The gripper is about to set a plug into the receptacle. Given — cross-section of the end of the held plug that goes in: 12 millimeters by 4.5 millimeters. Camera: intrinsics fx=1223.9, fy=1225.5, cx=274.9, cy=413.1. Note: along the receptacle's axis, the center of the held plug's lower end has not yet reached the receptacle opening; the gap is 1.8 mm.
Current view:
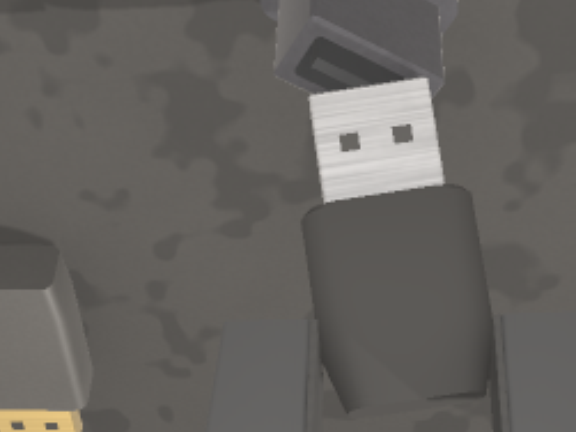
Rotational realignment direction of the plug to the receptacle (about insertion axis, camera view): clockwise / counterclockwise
clockwise
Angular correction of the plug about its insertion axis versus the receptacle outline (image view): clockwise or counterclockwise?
clockwise
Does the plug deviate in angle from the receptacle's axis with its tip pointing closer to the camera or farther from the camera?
Closer
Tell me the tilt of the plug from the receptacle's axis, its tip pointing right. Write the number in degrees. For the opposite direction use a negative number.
-8
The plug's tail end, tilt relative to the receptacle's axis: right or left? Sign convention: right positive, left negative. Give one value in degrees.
8
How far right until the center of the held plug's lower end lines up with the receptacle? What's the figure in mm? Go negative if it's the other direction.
-1
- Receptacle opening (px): [359, 80]
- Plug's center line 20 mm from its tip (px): [397, 282]
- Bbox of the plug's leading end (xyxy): [308, 75, 427, 112]
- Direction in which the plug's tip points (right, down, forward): [-0.13, -0.98, 0.17]
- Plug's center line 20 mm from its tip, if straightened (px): [368, 231]
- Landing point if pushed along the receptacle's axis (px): [367, 82]
